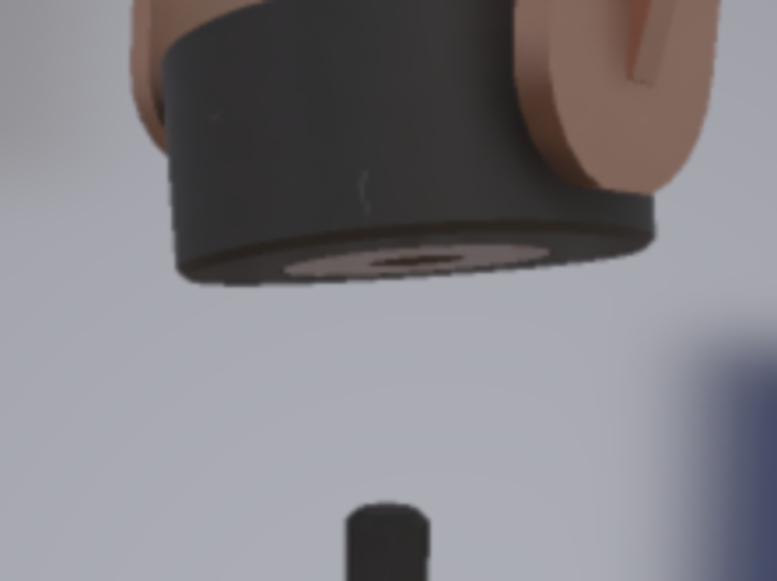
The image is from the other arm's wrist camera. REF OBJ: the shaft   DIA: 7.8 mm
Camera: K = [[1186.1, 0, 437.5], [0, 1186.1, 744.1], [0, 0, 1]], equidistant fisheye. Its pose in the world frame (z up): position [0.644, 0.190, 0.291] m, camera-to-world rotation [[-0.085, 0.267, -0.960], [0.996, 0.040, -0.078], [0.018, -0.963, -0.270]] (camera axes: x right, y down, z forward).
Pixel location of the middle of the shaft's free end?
(387, 508)
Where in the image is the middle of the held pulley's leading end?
(416, 261)
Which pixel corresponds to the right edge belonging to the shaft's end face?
(418, 509)
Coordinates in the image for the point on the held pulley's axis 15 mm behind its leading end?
(404, 89)
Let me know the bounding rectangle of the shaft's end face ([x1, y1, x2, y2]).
[356, 502, 418, 515]
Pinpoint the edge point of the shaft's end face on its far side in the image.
(387, 502)
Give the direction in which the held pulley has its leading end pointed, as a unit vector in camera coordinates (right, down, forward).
[0.07, 0.95, 0.31]
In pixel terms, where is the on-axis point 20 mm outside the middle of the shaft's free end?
(390, 285)
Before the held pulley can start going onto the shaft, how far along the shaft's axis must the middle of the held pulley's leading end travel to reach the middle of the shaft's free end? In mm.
22 mm
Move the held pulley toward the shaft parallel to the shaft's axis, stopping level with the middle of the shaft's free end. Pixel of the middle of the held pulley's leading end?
(412, 518)
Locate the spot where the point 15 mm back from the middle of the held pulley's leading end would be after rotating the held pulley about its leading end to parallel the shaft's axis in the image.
(420, 85)
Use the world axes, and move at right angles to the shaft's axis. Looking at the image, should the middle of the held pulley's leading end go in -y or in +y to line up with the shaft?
-y
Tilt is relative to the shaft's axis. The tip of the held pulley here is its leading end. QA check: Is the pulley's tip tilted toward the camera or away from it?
The tip is tilted 5° toward the camera.
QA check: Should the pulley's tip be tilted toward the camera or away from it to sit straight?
The tip should be tilted 5° away from the camera.
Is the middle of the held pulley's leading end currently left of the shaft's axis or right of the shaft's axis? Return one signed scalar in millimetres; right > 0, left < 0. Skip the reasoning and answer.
2
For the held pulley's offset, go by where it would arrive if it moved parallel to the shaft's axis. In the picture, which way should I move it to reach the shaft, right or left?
left
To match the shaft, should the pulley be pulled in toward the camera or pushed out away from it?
Pushed out
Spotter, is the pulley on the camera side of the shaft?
Yes
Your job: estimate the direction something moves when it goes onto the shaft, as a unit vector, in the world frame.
[-0.13, -0.01, -0.99]
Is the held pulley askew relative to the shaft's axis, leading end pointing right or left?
right
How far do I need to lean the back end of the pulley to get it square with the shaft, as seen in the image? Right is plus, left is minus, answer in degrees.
5°
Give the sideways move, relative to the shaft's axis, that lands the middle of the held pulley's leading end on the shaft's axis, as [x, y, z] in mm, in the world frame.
[-3.7, -2.7, 0.5]
